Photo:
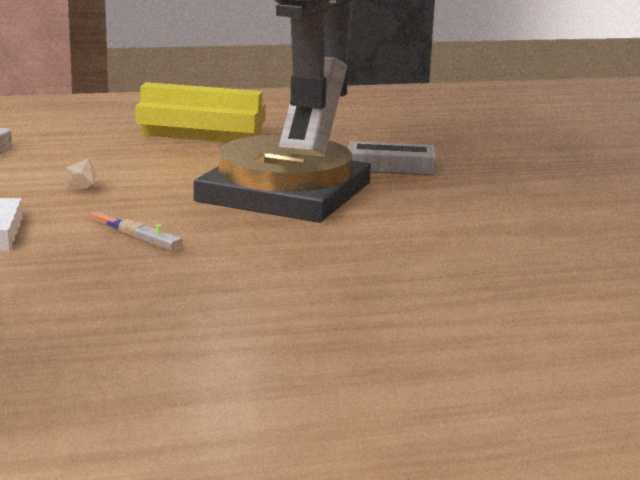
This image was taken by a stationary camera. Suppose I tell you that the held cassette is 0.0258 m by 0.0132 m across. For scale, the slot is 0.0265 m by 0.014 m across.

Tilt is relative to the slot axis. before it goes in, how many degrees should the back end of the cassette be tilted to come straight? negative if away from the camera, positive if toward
+27°
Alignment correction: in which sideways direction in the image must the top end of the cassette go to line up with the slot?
Left
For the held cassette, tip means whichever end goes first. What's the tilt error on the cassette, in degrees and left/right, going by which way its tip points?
13° left
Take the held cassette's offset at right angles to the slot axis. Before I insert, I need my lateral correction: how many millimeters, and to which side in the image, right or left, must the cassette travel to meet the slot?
12 mm, left
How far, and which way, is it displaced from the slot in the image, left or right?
12 mm right
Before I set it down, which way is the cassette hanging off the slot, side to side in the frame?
Right
